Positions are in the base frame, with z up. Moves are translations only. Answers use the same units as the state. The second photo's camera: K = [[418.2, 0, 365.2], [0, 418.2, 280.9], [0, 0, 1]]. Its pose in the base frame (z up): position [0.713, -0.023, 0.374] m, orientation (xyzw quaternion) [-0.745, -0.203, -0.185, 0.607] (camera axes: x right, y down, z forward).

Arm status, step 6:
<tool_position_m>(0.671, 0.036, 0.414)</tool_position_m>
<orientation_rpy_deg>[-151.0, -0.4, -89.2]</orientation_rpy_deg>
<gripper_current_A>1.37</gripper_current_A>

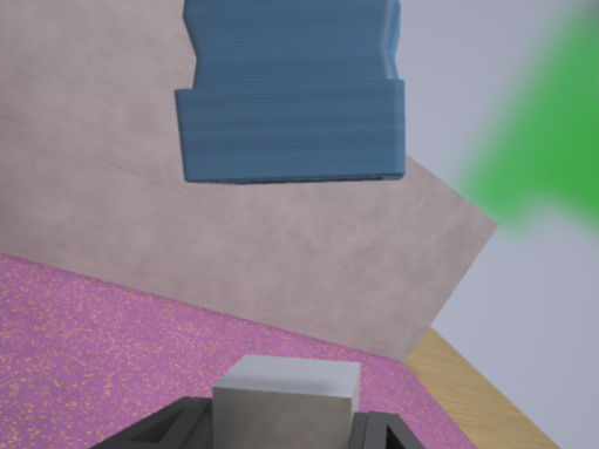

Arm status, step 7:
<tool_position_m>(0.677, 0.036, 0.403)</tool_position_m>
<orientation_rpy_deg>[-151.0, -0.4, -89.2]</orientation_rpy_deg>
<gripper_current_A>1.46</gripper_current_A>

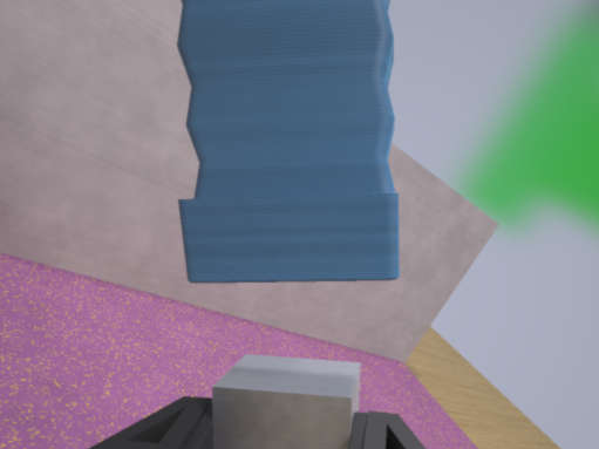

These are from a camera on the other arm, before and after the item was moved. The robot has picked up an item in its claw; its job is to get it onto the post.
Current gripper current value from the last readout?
1.46 A
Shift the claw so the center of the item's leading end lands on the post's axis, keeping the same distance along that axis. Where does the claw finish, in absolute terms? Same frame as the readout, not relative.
(0.675, 0.040, 0.402)
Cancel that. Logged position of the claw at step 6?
(0.671, 0.036, 0.414)
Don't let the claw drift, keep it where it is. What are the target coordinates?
(0.677, 0.036, 0.403)
